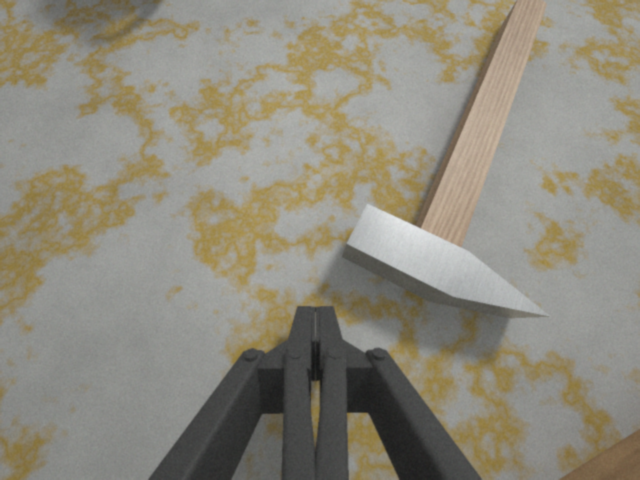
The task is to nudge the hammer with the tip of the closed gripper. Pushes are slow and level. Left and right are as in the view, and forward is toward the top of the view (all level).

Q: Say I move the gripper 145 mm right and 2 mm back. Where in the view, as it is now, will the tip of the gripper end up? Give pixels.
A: (613, 329)

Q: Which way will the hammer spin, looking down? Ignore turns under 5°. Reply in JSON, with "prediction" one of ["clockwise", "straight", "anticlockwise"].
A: {"prediction": "straight"}

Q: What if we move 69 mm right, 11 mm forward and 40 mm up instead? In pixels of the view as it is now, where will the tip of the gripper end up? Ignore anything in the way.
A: (514, 290)

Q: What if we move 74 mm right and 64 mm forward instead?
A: (445, 206)

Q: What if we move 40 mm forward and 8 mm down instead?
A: (315, 249)

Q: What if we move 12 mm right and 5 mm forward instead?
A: (339, 314)
